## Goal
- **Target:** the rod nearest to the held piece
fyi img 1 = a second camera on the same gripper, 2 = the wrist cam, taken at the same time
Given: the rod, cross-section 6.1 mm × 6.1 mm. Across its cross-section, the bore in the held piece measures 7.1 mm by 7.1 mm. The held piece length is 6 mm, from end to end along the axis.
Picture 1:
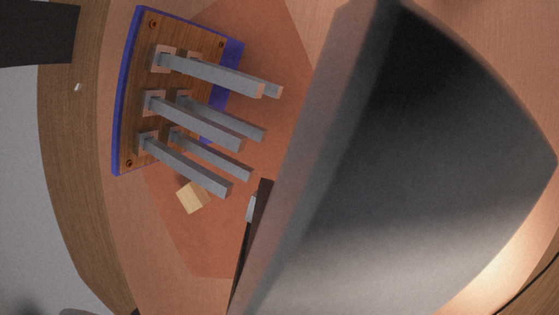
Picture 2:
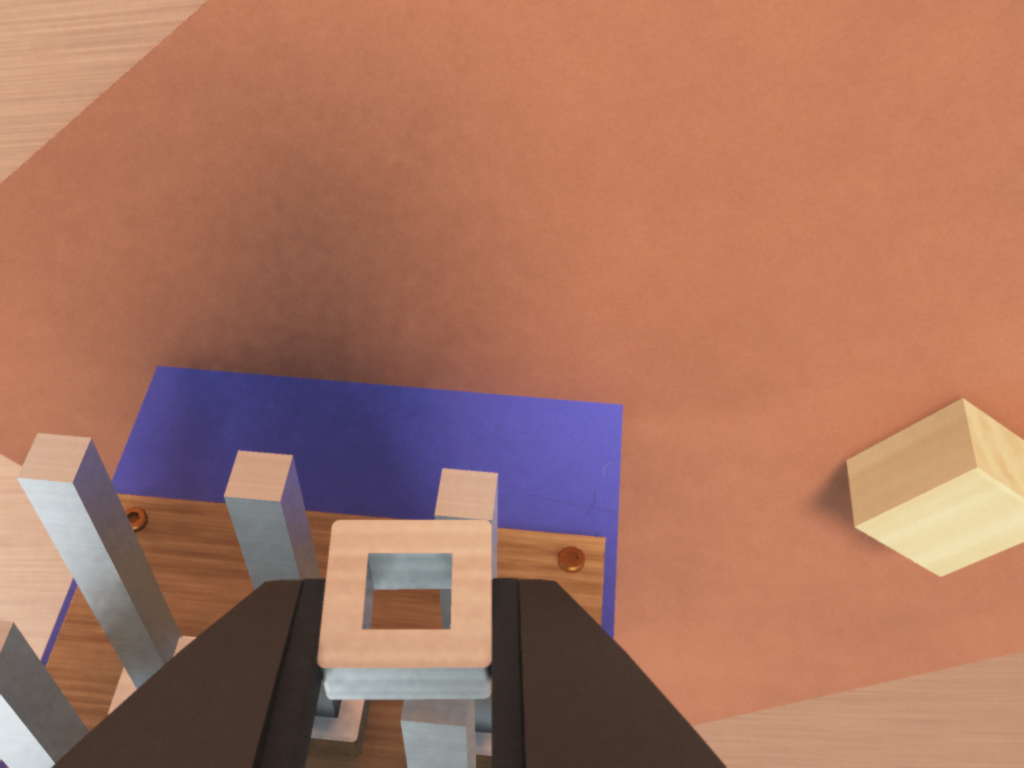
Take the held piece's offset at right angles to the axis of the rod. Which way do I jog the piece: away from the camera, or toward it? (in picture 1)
away
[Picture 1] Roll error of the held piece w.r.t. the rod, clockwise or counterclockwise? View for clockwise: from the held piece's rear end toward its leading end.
counterclockwise
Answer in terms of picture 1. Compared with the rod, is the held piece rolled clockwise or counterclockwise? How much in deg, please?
6 deg counterclockwise
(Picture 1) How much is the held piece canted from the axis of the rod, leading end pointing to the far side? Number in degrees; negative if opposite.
0
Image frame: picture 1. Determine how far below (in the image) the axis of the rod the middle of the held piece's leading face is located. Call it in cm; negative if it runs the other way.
-0.2
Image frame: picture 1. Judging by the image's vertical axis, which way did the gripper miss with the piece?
Up
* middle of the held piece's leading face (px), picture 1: (254, 200)
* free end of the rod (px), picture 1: (229, 191)
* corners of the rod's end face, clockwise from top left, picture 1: (227, 188), (234, 183), (231, 194), (224, 199)
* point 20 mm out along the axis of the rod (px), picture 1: (269, 212)
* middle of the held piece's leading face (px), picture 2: (412, 625)
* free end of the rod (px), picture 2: (437, 692)
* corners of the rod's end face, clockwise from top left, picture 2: (410, 659), (473, 665), (465, 726), (400, 720)
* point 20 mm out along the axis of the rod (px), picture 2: (428, 585)
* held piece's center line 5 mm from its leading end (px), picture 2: (409, 596)
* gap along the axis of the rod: 1.2 cm
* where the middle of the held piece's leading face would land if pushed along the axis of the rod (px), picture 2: (419, 685)
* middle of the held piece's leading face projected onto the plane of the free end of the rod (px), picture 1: (230, 187)
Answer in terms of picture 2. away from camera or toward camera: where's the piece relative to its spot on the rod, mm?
away from camera, 1 mm
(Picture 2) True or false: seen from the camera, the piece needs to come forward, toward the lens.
True
